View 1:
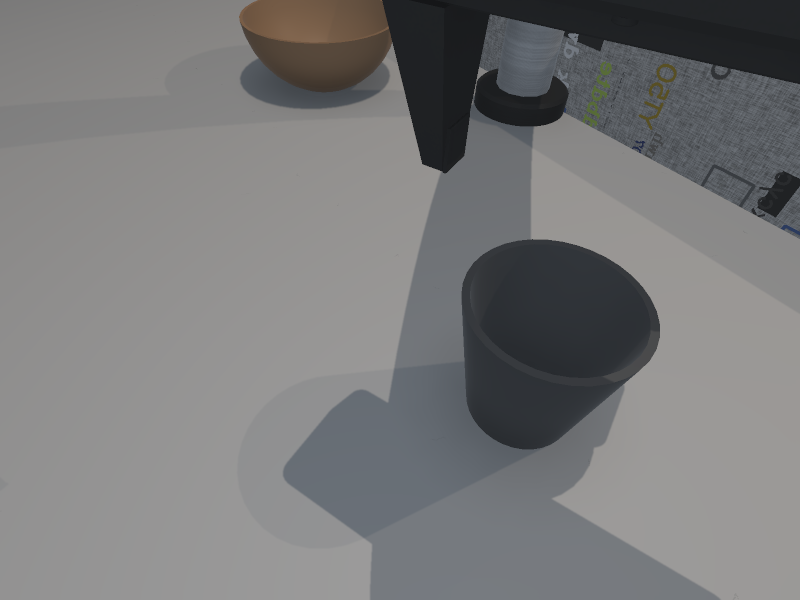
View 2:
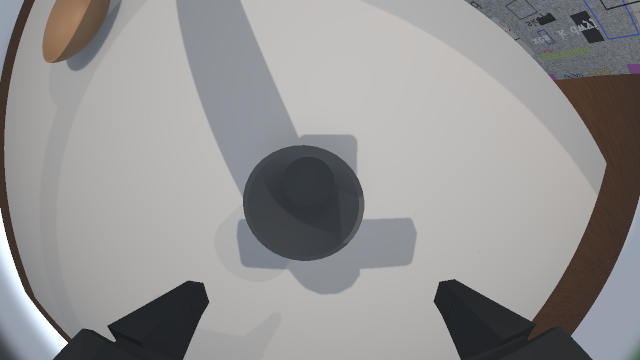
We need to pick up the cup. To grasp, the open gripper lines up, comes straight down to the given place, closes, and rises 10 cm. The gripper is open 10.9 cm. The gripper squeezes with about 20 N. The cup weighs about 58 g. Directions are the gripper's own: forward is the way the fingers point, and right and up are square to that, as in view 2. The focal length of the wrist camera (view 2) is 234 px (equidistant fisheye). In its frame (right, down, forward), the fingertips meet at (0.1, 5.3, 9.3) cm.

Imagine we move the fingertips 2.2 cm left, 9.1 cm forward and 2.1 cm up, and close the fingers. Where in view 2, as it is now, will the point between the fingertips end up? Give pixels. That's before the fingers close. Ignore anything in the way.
(292, 198)

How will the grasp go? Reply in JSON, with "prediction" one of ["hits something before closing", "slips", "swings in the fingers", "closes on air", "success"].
{"prediction": "success"}
